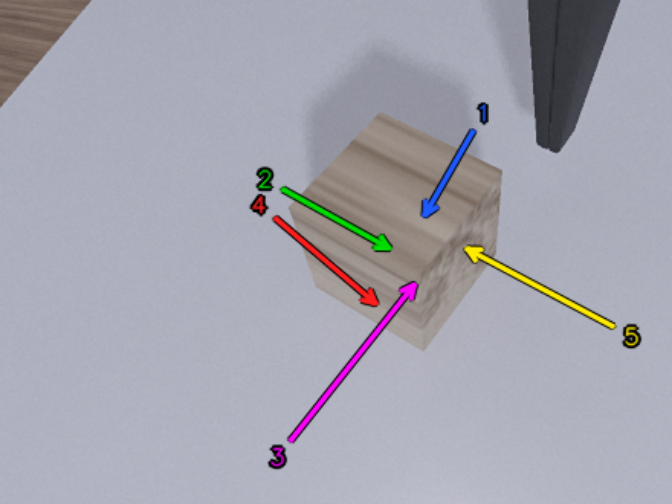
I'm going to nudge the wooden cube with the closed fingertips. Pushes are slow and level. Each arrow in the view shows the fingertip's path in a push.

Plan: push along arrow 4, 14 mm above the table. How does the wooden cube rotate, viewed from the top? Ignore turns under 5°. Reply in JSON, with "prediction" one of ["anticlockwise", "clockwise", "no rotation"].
{"prediction": "anticlockwise"}
